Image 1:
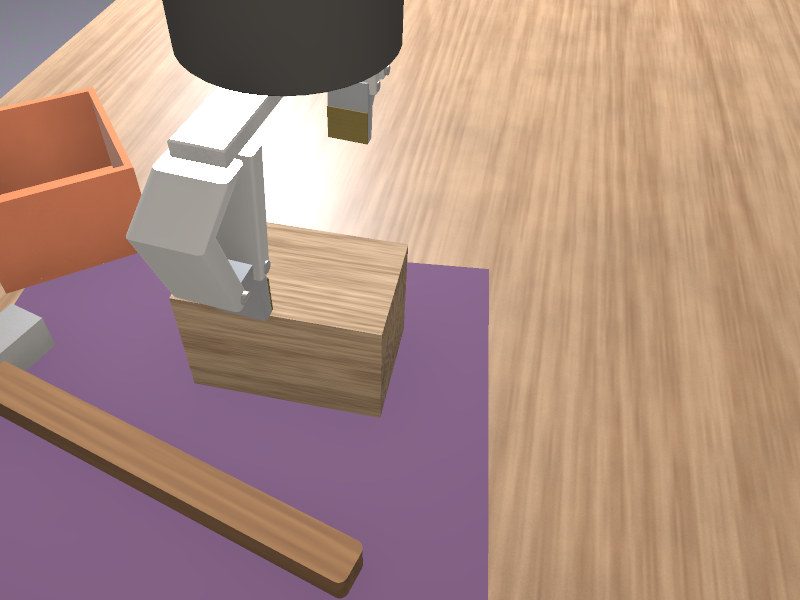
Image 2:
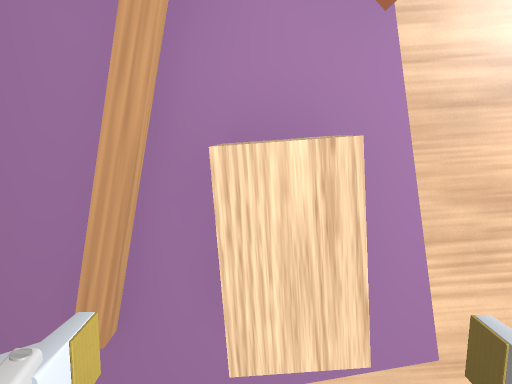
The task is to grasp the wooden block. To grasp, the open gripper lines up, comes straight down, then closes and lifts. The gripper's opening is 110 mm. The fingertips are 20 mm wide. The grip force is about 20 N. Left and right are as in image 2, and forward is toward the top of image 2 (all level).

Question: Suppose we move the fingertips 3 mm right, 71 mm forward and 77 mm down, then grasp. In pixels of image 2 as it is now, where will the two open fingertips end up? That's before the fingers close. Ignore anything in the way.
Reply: (162, 114) and (395, 117)

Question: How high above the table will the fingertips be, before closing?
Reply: 29 mm

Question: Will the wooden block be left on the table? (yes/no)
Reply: yes

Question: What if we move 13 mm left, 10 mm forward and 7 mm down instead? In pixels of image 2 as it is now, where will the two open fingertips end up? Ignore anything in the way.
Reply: (64, 303) and (417, 305)

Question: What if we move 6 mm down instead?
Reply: (107, 333) and (456, 335)
